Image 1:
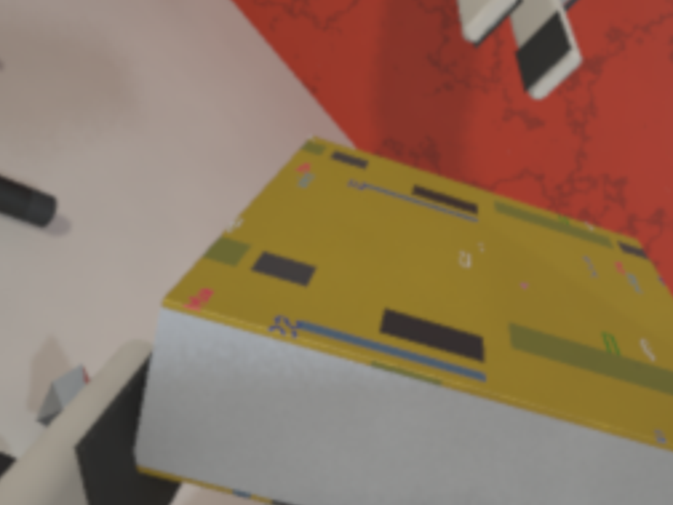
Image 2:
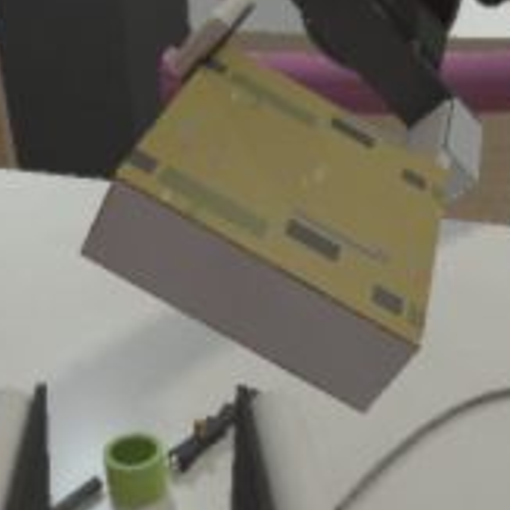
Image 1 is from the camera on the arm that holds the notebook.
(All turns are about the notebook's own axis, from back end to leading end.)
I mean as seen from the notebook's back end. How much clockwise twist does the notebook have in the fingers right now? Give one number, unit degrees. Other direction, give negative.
17.4
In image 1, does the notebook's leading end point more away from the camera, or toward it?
away
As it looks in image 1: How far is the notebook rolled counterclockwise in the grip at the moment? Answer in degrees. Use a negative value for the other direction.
-17.4
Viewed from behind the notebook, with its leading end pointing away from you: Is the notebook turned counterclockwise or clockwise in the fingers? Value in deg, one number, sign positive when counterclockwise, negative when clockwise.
-17.4
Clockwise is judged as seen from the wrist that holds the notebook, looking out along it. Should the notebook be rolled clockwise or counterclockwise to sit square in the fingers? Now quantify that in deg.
counterclockwise, 17.4 degrees
